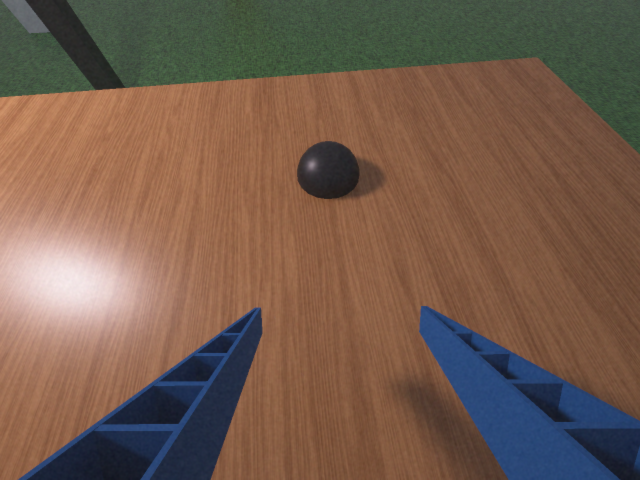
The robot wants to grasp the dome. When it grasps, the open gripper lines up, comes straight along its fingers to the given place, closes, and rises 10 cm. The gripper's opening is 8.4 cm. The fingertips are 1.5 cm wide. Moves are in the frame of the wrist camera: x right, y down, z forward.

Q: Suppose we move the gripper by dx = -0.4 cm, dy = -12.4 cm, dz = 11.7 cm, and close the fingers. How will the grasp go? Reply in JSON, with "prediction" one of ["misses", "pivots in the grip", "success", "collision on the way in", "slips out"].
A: {"prediction": "success"}

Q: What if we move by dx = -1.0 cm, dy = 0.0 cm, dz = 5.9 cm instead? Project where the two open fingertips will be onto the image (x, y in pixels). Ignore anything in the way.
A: (266, 294) and (376, 294)

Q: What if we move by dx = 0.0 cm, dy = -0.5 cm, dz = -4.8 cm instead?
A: (229, 351) and (476, 350)
